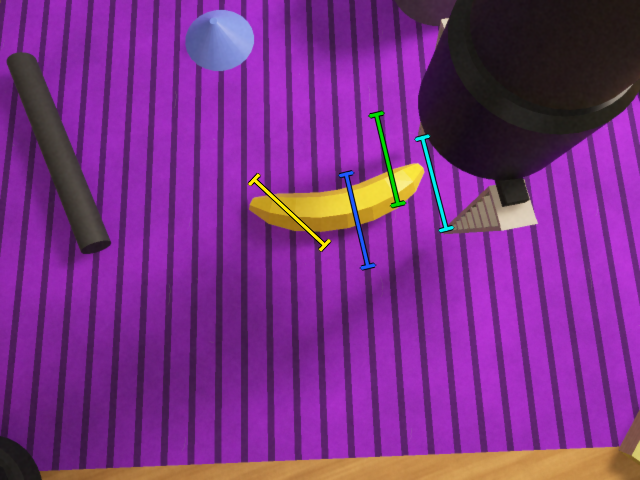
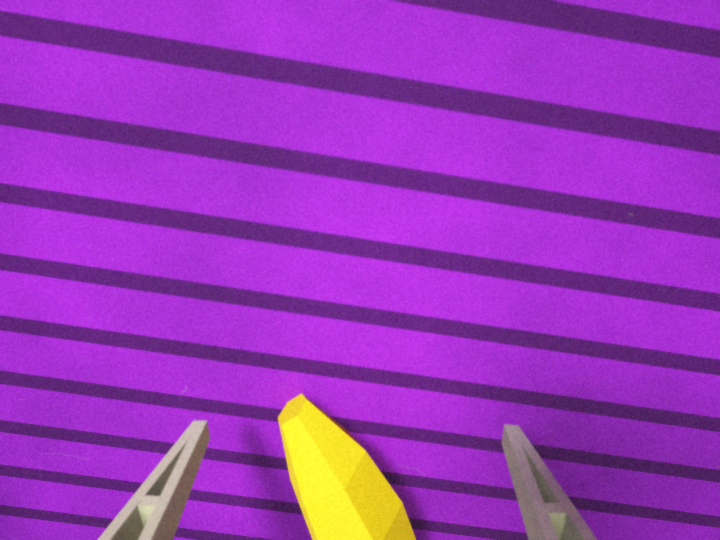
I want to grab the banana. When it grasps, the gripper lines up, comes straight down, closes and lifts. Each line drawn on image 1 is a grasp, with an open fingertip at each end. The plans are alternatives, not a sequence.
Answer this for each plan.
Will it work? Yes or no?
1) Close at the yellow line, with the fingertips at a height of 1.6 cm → No
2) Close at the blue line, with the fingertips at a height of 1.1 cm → Yes
